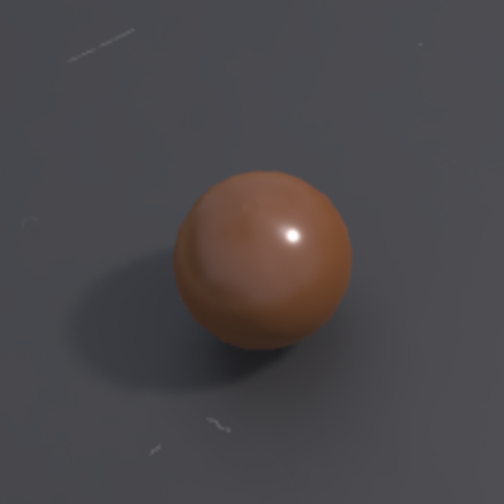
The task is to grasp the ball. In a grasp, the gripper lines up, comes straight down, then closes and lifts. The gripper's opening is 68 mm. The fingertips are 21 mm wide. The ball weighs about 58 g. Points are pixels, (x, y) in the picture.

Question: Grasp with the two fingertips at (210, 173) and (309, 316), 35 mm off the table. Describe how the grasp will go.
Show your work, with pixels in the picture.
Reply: Way in: clear.
The fingers overlap it by 22 mm from their tips.
Width at the pads: 54 mm
Once gripped, the pads press on it about 10° from head-on.
Weight: about 58 g
Center of mass: (262, 259), 1 mm horizontally from the middle of where it's gripped
The pads can hold that.
Answer: It's held firmly, and lifts cleanly.
